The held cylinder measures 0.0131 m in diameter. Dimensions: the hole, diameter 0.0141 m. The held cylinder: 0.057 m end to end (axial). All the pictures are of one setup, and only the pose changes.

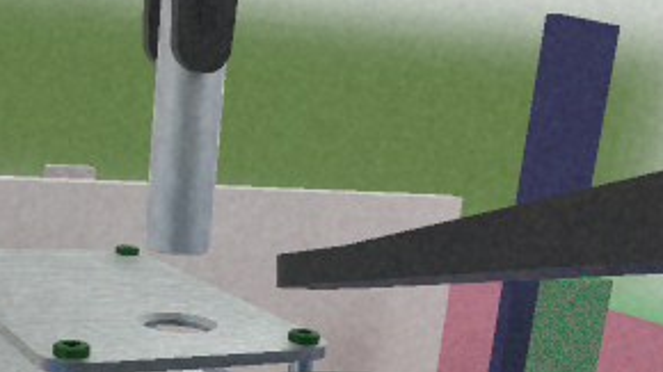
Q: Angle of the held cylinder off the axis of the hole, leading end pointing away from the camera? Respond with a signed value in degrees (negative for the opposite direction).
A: 0
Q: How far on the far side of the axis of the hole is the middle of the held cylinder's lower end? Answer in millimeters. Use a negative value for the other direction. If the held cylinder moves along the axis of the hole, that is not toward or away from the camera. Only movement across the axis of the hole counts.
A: -4.1
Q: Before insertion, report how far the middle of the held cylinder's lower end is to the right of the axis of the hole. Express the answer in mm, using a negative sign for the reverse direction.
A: -1.3
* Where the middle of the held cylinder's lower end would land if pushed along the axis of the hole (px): (170,326)

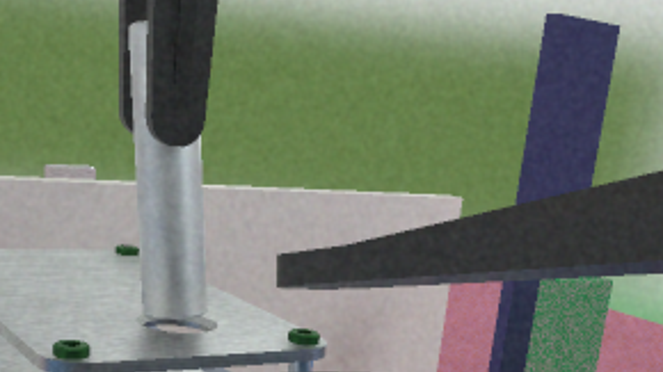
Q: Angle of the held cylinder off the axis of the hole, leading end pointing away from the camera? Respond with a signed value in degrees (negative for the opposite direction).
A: -5
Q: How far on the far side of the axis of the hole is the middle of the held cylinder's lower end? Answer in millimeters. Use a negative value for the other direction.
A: -3.6
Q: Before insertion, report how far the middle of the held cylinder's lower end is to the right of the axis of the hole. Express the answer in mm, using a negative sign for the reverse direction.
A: -0.5
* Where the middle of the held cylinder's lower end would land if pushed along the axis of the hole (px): (174,326)

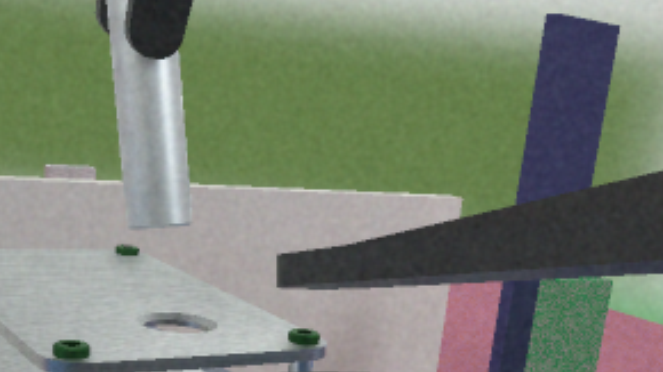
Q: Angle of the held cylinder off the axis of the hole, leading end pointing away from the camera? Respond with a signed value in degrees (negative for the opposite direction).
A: -8
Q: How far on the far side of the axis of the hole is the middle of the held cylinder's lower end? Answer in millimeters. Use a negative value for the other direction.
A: -2.2
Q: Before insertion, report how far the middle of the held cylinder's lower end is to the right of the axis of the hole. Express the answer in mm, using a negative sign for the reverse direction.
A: -4.9
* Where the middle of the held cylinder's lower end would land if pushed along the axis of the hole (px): (152,323)

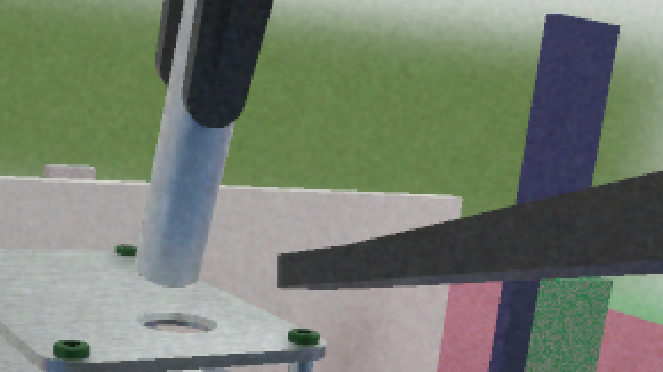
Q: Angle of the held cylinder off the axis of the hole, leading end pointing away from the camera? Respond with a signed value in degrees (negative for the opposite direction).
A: +17
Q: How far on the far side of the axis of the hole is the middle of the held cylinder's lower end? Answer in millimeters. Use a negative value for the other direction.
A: -5.4
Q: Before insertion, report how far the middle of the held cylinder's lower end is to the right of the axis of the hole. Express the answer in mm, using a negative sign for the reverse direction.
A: -2.9
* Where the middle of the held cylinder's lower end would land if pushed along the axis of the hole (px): (162,327)

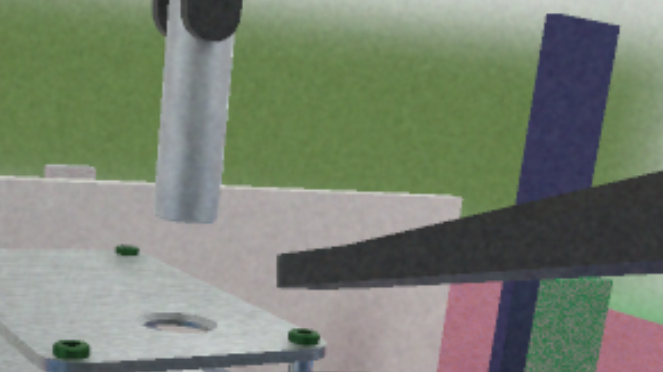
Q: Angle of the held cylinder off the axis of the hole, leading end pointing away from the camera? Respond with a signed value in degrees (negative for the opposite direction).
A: 0
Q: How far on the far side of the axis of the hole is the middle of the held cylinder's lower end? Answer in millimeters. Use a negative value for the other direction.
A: 0.0
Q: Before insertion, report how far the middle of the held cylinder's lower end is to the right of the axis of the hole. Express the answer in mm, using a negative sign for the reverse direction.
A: 0.0
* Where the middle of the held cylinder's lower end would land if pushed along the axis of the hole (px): (177,322)

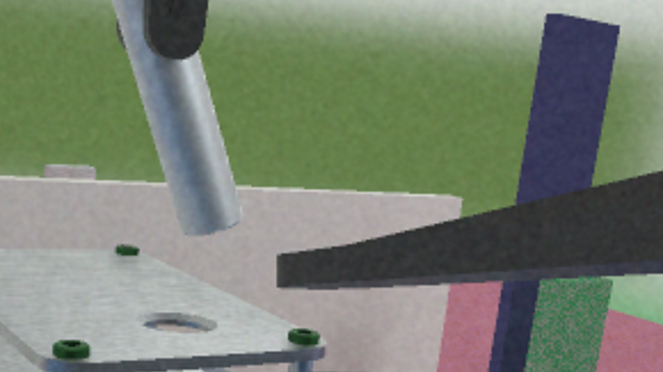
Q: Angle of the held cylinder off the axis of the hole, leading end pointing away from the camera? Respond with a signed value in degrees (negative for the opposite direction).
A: +7
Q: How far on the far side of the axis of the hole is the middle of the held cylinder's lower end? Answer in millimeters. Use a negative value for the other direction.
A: +1.2
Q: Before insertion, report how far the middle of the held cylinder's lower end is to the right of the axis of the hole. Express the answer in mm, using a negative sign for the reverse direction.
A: +5.7
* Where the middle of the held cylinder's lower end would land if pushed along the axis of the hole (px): (204,323)

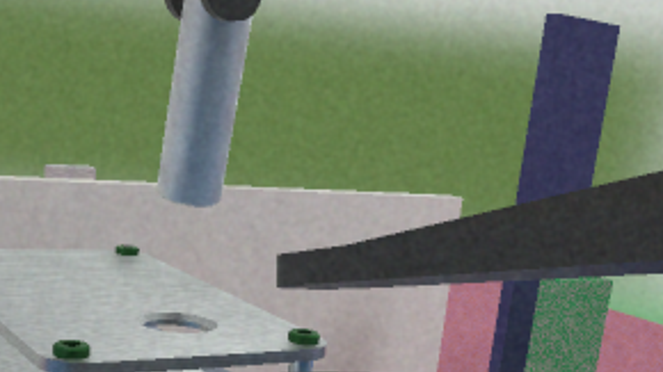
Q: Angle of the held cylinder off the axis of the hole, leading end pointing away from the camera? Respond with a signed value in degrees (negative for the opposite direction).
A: +11
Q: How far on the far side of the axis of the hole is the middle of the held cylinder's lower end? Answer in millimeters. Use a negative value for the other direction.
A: +1.6
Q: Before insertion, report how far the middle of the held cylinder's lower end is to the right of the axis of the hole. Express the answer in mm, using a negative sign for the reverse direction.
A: +0.2
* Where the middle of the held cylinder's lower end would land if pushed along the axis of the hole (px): (178,320)

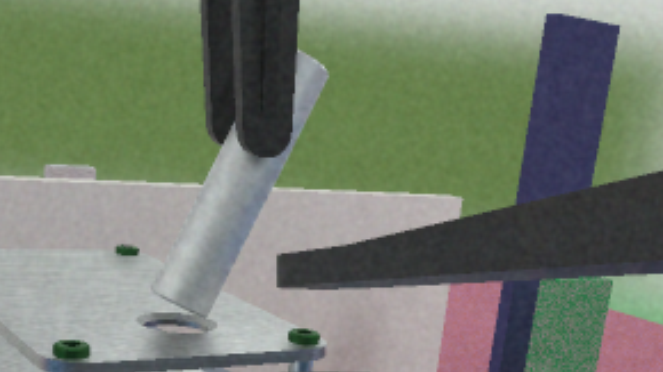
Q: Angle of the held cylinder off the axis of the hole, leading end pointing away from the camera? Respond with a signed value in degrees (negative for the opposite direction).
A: -11
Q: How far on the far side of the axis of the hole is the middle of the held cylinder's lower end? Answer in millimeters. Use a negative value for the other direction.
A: +0.3
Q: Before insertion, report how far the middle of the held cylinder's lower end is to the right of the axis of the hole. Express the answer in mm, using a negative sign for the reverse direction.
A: -0.1
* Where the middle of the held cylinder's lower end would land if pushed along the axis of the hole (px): (176,321)
